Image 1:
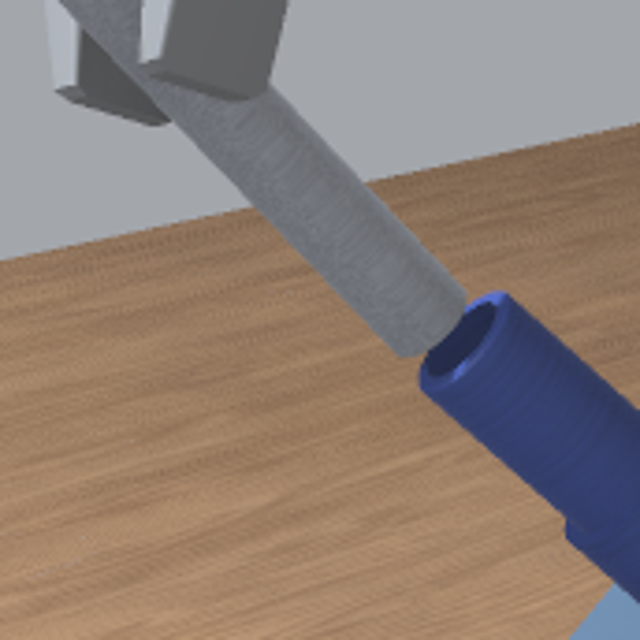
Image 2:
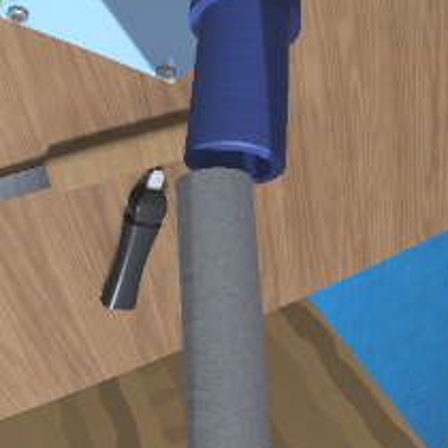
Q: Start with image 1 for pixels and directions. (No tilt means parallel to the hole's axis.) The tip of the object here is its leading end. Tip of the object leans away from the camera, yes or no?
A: Yes
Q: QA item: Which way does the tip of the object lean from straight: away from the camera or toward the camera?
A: The tip leans 8° away from the camera.
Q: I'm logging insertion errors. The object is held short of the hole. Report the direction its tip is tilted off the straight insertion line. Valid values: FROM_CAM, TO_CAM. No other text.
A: FROM_CAM
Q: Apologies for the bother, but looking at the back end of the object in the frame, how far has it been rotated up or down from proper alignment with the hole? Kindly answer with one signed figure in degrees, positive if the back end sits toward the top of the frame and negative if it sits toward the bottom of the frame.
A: +5°
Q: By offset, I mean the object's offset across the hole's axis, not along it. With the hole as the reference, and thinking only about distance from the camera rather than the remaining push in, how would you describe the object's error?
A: Further from the camera than the target
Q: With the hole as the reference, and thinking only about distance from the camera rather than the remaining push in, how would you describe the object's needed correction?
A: Closer to the camera
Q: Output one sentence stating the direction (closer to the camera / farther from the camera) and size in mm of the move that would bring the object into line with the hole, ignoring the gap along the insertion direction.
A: Move it 3.2 mm closer to the camera.
